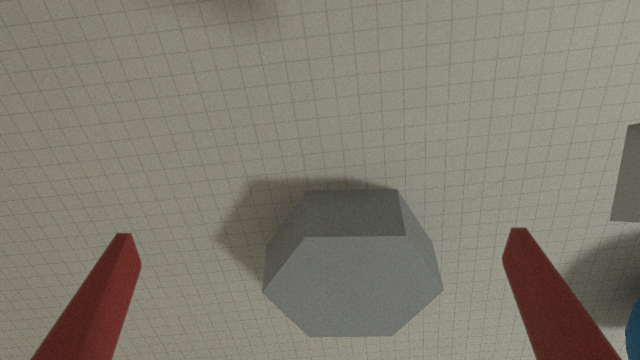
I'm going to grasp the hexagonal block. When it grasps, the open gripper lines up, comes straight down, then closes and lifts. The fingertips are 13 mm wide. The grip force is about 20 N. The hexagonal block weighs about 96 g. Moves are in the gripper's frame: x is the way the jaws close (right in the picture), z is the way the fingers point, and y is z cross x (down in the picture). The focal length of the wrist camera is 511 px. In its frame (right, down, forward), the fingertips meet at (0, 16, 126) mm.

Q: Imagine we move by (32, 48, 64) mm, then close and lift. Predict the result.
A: A finger catches its edge, and pushes it aside.
